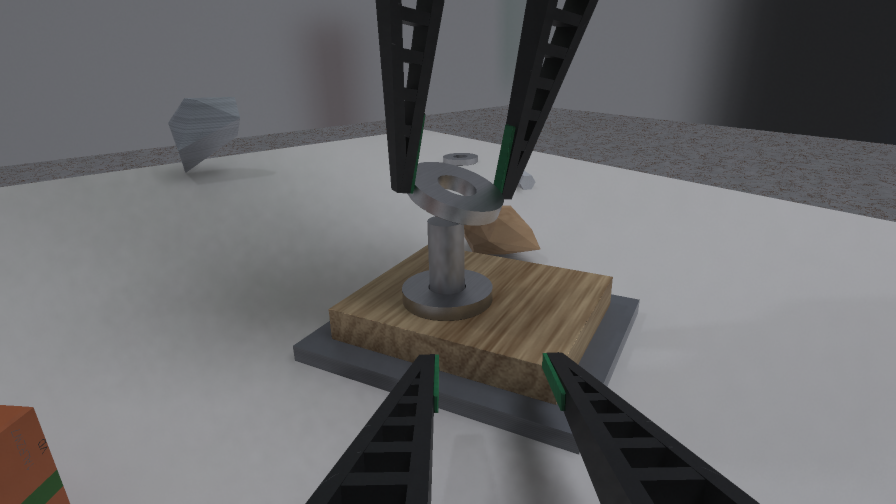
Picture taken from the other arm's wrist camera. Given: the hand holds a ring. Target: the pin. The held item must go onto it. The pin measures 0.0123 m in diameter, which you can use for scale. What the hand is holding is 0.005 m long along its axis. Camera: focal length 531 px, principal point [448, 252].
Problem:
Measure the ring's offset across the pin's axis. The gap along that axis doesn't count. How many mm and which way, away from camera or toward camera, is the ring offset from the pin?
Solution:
1.9 mm toward the camera.

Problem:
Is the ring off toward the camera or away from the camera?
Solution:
toward the camera

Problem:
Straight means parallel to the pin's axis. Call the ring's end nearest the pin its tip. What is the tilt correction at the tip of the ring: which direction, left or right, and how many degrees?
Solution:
Right, 18°

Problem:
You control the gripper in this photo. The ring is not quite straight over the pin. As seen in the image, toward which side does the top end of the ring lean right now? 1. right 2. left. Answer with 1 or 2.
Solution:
1

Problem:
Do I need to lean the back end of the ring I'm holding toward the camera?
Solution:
No.

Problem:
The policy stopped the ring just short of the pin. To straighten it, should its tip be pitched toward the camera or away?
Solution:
Its tip should be pitched toward the camera.

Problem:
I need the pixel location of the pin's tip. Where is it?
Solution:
[445, 220]

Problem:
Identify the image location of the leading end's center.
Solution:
[452, 199]

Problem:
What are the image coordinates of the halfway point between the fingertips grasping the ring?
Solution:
[454, 194]

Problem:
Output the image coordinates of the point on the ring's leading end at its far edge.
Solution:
[454, 179]

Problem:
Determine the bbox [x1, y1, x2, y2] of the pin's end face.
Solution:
[427, 214, 464, 226]

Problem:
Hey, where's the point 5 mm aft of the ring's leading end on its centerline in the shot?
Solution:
[457, 185]

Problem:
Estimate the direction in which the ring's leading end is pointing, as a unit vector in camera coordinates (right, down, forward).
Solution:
[-0.30, 0.81, 0.51]

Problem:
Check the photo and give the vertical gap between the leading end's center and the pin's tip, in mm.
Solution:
7.8 mm

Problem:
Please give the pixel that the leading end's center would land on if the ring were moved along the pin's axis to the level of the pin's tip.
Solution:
[452, 222]
